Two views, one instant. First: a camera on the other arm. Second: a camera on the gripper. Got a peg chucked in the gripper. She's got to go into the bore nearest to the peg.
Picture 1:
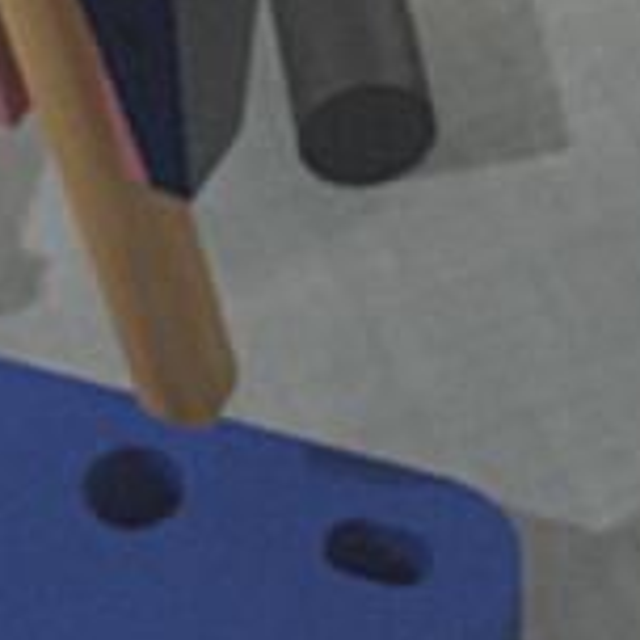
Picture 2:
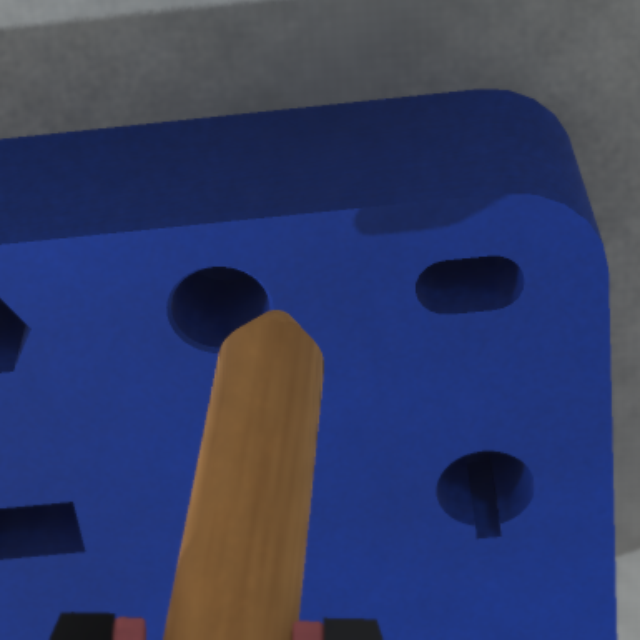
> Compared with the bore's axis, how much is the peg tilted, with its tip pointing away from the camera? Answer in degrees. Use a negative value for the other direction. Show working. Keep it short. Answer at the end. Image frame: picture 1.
If it were straight, the peg would be seen about 38° from end-on
It's seen about 39° from end-on
Its rear end leans 39 - 38 = 1° further from the camera, so its tip points nearer to the camera
So: -1
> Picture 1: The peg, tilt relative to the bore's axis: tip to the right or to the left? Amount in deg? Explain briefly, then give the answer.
Tip at [199, 417]
50 mm back along its center line: [84, 59]
If it were straight, that would be at [133, 59]
The difference has a component of 48.4 px to the left
At about 11.76 px/mm, that's 48.4 / 11.76 = 4.1 mm
Its rear end leans asin(4.1 / 50) = 5° that way, so its tip points to the right
So: 5 degrees right
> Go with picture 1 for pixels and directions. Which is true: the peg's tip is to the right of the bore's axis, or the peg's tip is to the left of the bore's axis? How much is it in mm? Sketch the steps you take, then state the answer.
Tip at [199, 417], bore at [135, 484]
Gap along the axis ≈ 9.4 mm
Pushed straight in, it lands at [209, 471]
Its miss has a component of 75.3 px to the right
Scale that way ≈ 9.3 px/mm
Offset = 75.3 / 9.3 = 8.1 mm
So: 8.1 mm right
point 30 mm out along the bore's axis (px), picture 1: [92, 302]
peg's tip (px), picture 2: [277, 324]
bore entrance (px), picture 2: [220, 310]
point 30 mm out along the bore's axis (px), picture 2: [206, 496]
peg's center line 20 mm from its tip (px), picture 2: [257, 456]
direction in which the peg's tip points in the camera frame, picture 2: [0.07, -0.51, 0.86]
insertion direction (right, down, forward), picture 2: [-0.01, -0.48, 0.87]
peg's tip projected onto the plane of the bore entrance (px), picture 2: [278, 273]
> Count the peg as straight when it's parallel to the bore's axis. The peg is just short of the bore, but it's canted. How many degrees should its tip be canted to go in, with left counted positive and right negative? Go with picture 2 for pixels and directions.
+4°
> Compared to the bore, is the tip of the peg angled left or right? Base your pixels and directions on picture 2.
Right.
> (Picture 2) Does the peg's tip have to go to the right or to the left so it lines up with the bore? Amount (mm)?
6.2 mm left
